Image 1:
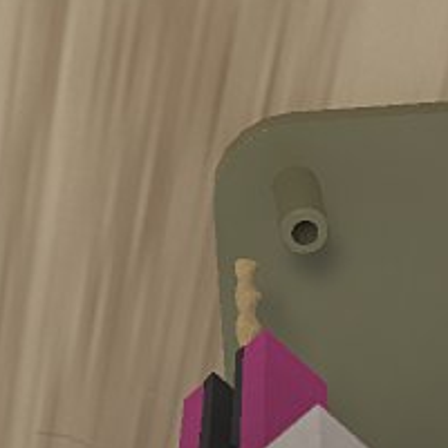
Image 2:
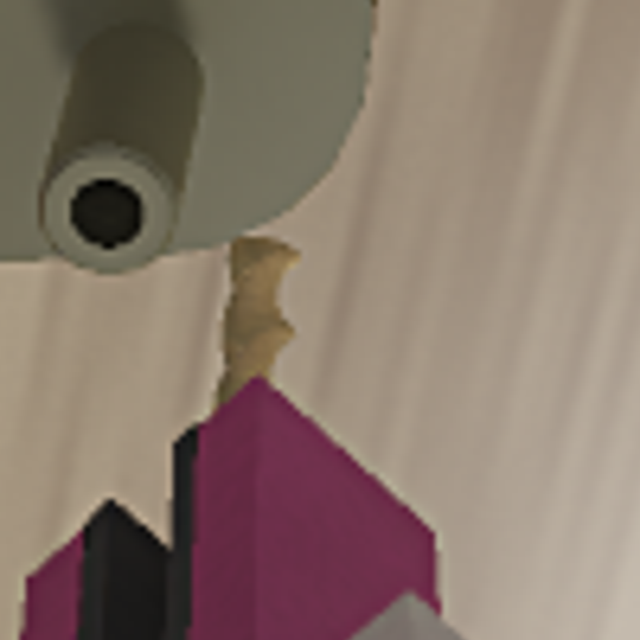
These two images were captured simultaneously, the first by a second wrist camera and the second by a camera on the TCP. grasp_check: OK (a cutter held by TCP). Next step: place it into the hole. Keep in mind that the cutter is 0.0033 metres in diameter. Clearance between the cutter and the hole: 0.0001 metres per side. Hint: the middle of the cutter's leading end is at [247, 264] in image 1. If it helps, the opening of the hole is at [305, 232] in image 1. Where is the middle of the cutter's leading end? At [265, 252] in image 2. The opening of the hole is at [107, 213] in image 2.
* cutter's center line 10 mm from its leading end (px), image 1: [249, 300]
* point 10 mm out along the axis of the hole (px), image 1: [311, 264]
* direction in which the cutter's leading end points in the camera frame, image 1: [0.00, -0.47, 0.88]
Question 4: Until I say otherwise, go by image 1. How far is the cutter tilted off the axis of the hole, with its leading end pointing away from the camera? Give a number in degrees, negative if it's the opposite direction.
-1
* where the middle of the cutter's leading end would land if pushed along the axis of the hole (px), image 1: [245, 243]
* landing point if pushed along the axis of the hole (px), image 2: [274, 192]
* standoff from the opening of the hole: 7 mm
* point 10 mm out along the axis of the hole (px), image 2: [85, 304]
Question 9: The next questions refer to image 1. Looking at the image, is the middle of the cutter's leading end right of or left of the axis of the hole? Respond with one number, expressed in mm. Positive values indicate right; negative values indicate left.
-8
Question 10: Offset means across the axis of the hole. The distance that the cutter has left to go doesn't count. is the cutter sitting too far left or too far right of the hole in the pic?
too far left
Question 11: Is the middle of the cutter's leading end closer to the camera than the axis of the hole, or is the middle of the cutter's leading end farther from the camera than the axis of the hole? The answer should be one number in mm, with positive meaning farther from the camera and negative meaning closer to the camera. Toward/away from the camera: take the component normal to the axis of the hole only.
0
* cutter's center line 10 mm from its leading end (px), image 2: [257, 343]
